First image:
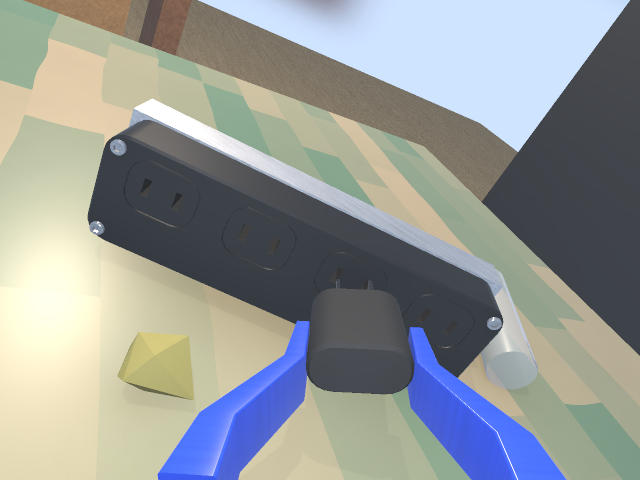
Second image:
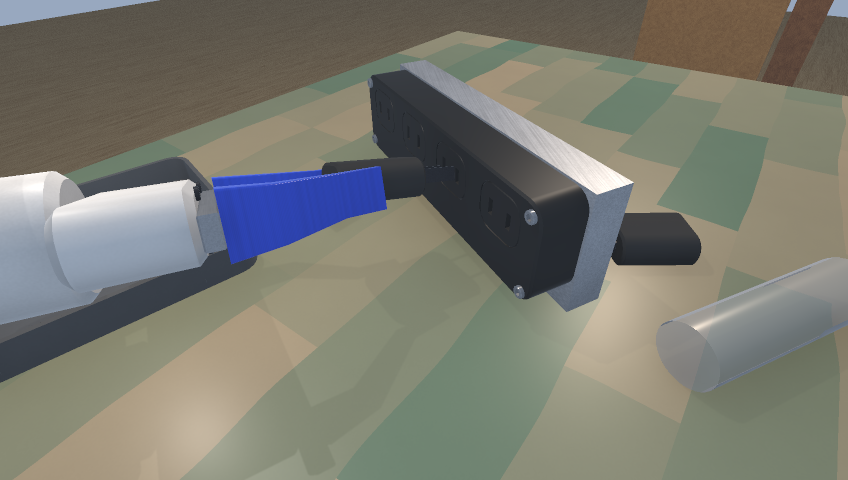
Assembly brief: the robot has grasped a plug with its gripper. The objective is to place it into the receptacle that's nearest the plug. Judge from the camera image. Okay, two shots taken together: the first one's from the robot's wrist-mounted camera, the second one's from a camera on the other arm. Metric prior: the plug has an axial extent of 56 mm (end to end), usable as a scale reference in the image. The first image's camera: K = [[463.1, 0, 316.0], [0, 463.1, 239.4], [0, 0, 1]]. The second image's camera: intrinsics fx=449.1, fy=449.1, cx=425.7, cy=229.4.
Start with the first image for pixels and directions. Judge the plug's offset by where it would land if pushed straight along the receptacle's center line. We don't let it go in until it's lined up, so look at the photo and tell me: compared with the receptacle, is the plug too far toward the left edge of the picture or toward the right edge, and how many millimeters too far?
Toward the right edge, 1.3 mm

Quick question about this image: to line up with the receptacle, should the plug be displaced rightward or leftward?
It should be displaced leftward.

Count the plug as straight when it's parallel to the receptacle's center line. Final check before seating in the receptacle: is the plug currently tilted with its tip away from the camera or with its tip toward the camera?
It is tilted with its tip 9° away from the camera.

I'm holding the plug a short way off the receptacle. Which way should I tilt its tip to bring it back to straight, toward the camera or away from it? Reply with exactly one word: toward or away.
toward

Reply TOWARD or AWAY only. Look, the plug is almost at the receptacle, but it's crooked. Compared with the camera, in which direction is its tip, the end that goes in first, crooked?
AWAY

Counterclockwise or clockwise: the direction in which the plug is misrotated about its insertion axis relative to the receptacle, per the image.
counterclockwise

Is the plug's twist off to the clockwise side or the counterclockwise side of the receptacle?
counterclockwise

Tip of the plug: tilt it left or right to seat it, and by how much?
Right by 3°

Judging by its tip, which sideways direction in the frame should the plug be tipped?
Right
